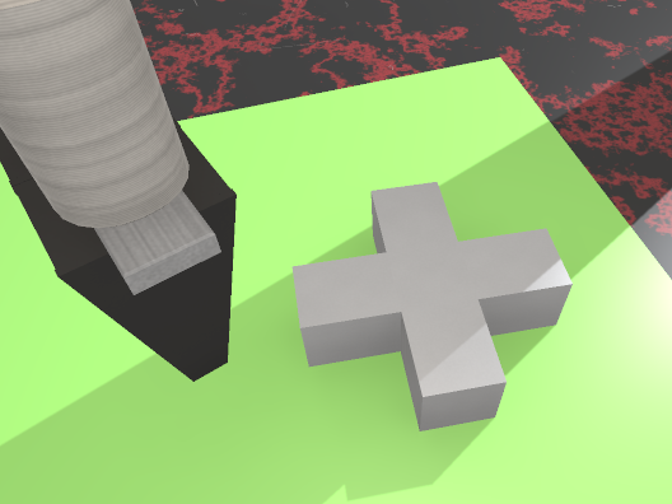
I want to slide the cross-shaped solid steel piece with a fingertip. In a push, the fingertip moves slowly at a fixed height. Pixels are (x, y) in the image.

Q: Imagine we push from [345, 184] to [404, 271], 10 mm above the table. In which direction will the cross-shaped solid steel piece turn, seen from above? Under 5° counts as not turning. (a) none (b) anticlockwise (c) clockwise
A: a
